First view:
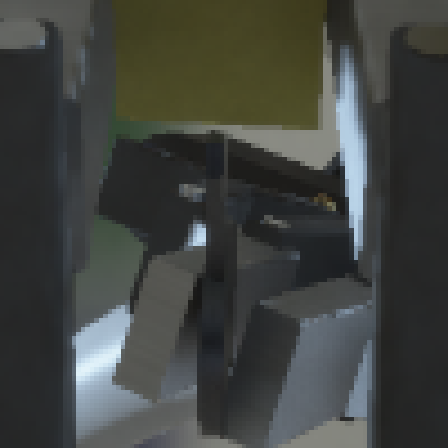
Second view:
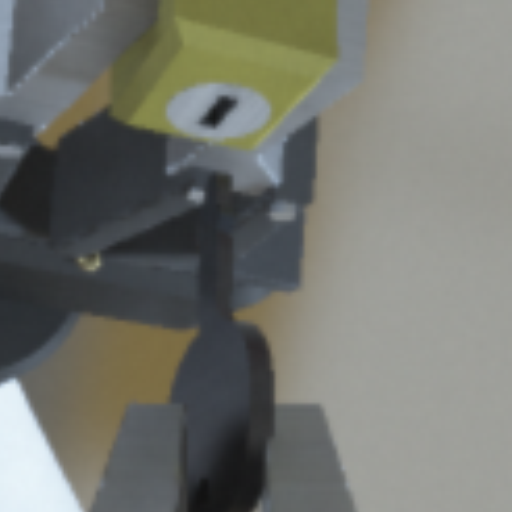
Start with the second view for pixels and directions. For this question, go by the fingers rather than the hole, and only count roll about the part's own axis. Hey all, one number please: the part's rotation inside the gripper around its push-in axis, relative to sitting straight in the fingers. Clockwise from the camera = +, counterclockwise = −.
24°
